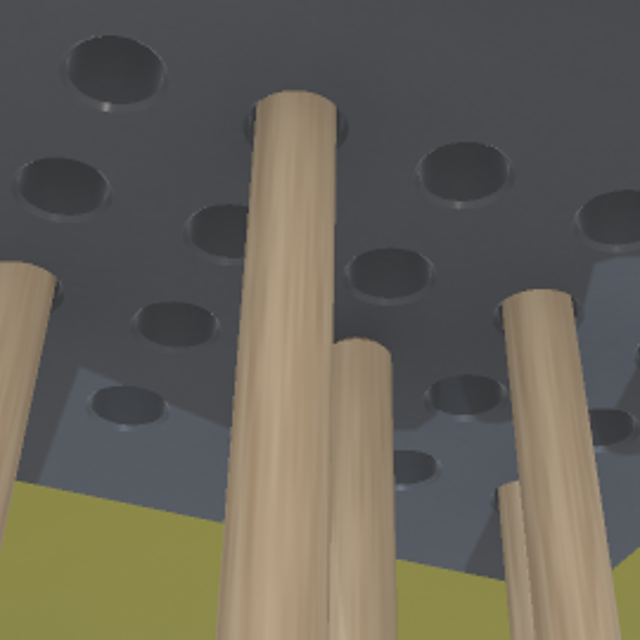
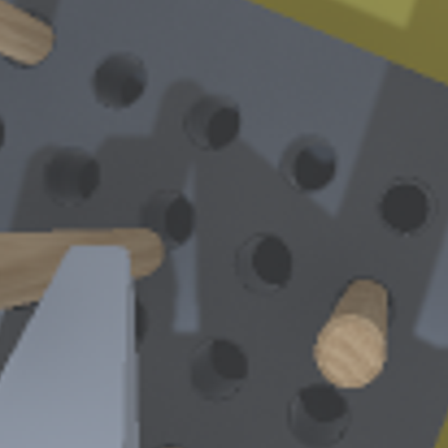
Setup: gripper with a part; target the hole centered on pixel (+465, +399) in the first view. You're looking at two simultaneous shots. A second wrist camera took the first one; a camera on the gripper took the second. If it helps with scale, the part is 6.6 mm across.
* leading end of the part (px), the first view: [356, 352]
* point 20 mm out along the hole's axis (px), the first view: [480, 602]
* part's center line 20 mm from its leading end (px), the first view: [356, 563]
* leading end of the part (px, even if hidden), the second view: [141, 252]
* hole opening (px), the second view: [70, 176]
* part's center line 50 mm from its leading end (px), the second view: [28, 267]
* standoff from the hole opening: 1.5 mm
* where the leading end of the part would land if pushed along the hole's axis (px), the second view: [143, 252]
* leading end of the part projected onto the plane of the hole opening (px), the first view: [356, 338]
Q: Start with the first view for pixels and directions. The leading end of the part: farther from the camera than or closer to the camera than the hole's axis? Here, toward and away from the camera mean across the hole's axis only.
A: closer
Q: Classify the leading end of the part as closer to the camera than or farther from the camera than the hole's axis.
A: closer
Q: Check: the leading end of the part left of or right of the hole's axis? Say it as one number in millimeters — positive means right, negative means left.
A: -10.5
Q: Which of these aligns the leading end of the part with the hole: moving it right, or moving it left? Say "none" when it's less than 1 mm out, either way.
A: right
